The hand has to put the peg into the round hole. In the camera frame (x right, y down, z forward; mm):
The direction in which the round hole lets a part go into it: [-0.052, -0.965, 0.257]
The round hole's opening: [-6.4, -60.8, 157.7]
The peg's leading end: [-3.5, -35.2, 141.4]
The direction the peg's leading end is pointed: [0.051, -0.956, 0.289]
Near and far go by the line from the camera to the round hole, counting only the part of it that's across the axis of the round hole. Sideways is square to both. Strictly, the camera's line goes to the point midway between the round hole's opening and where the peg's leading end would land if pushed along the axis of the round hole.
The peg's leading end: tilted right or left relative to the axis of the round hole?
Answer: Right

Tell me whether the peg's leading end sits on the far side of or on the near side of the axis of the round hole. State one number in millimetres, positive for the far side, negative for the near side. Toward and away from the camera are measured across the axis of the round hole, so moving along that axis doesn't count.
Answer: -9.2

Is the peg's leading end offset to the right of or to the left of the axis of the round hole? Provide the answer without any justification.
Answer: Right

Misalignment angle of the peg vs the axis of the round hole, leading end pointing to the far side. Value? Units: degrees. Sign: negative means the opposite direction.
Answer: 2
